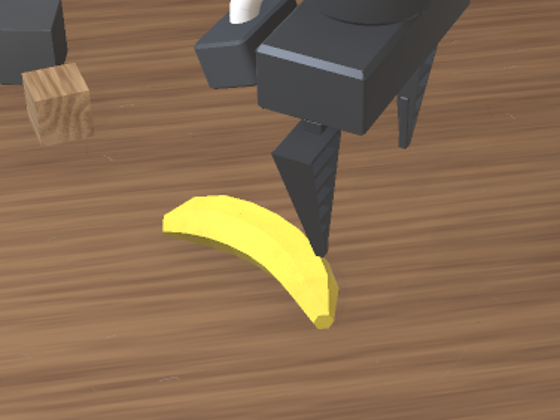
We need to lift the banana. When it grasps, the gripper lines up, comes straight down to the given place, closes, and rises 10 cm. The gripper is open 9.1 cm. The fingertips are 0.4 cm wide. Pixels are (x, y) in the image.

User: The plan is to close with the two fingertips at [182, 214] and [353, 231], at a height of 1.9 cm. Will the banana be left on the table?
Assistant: Yes.
